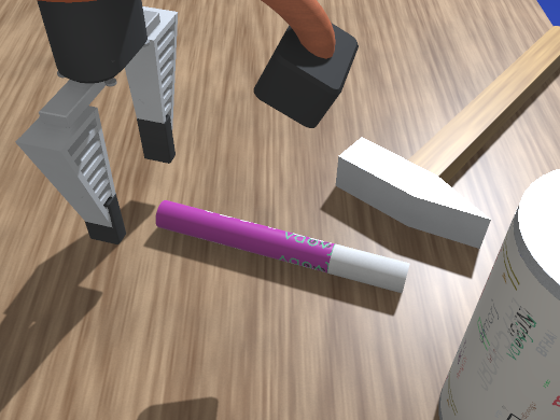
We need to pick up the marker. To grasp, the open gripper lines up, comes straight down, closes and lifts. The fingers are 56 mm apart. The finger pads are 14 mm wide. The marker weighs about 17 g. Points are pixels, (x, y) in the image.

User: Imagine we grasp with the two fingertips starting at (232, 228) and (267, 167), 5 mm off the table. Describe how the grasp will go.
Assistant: A finger hits the marker on the way in.
